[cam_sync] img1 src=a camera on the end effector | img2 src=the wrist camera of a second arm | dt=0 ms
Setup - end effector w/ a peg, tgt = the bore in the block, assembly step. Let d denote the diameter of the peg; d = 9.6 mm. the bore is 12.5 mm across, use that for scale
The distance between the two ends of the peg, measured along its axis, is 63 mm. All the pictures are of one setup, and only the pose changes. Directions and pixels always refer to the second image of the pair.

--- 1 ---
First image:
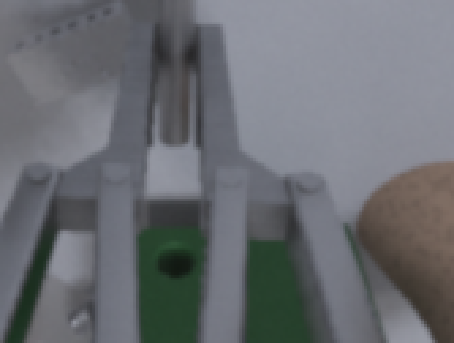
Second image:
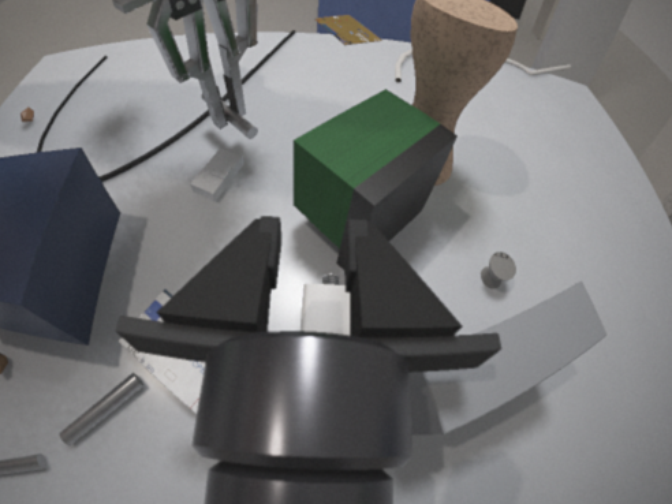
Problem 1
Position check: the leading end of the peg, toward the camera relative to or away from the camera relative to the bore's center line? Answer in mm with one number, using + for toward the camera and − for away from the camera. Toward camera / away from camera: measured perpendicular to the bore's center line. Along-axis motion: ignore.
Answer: 1.9

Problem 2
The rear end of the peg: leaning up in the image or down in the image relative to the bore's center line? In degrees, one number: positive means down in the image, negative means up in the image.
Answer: 0
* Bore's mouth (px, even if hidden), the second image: (310, 180)
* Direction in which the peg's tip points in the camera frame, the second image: [0.66, 0.63, -0.41]

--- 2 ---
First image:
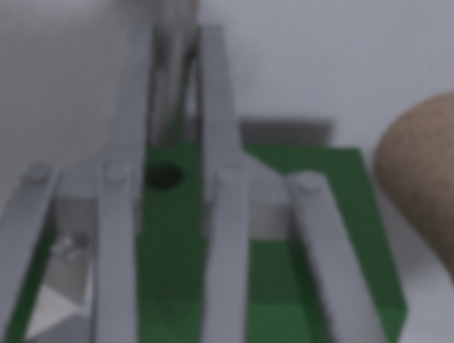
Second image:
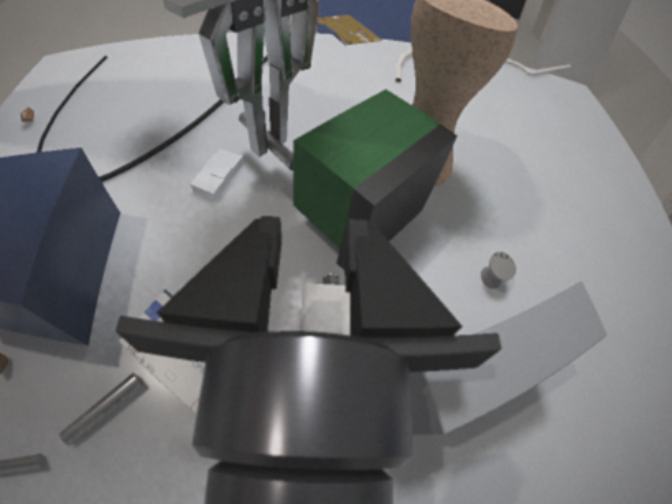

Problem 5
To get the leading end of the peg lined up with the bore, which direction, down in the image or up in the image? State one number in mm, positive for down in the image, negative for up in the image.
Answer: 1.5

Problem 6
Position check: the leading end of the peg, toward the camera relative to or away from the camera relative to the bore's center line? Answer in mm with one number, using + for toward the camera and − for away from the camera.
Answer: 0.5

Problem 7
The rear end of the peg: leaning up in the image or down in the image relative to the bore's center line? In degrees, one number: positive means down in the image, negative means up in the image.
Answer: -3
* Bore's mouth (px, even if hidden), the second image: (310, 180)
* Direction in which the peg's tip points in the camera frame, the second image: [0.61, 0.64, -0.47]
